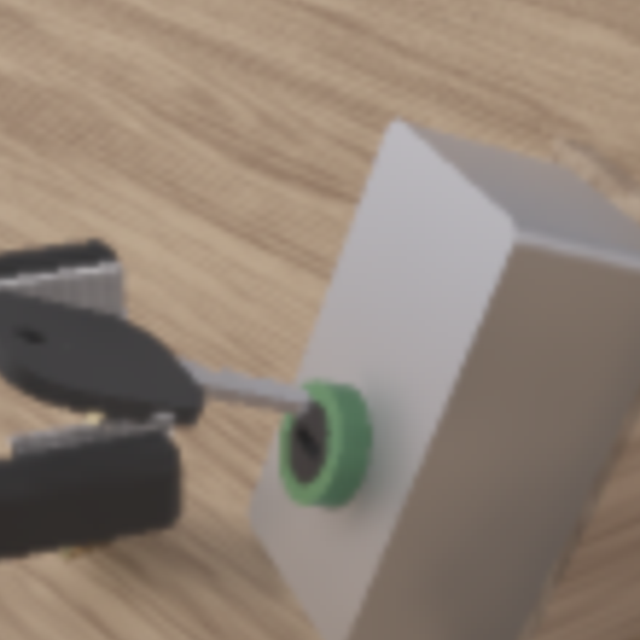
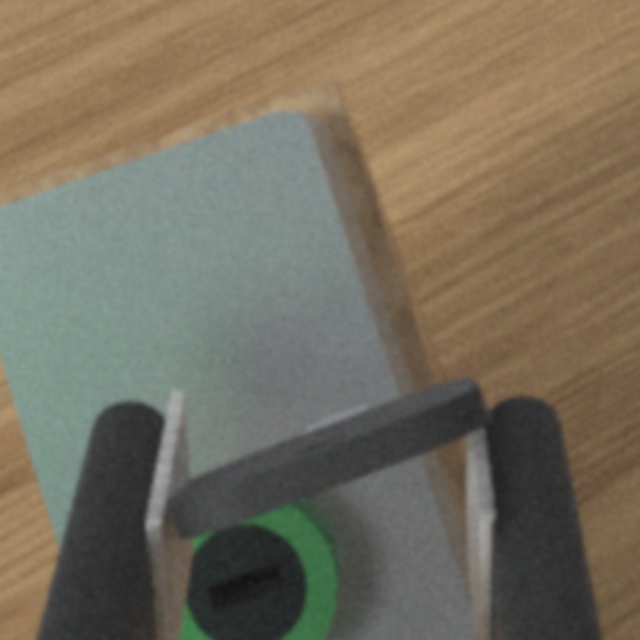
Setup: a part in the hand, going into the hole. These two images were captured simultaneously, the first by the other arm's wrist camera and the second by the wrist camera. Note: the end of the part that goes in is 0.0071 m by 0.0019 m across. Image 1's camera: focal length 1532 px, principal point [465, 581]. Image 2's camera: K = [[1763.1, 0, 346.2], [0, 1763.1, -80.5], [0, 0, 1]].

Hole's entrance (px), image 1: [308, 442]
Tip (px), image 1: [306, 400]
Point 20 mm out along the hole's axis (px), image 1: [187, 427]
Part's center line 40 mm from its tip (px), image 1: [32, 347]
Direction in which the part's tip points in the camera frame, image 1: [0.75, 0.08, 0.65]
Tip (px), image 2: [336, 424]
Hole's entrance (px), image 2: [245, 587]
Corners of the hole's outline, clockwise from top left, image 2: [206, 586], [277, 562], [285, 587], [214, 611]
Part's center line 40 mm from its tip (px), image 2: [329, 461]
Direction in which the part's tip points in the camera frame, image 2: [0.01, 0.21, 0.98]
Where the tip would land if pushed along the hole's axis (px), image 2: [342, 404]
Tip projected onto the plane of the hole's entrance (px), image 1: [383, 411]
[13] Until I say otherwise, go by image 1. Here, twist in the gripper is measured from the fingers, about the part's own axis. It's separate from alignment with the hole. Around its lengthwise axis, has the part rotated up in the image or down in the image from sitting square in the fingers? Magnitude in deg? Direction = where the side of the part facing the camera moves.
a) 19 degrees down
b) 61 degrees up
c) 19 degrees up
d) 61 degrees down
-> c
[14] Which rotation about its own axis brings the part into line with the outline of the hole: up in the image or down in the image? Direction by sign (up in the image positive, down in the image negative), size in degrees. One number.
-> -1
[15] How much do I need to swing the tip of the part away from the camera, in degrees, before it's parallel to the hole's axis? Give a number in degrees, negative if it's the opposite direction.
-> -6
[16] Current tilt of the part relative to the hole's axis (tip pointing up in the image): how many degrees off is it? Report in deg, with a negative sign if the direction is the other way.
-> -2
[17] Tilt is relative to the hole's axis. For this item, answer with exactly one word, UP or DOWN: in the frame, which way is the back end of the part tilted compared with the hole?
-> UP
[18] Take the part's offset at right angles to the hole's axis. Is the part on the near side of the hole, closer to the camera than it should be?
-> Yes
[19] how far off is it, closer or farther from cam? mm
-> closer, 21 mm
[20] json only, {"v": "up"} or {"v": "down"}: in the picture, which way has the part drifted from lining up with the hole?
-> {"v": "up"}
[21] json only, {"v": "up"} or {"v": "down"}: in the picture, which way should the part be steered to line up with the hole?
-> {"v": "down"}
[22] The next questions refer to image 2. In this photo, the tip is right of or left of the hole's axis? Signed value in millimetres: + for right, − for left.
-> +10
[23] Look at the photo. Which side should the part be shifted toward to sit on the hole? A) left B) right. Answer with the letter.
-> A
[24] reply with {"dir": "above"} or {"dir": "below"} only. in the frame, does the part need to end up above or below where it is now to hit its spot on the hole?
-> {"dir": "below"}
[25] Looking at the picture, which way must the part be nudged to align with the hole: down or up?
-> Down
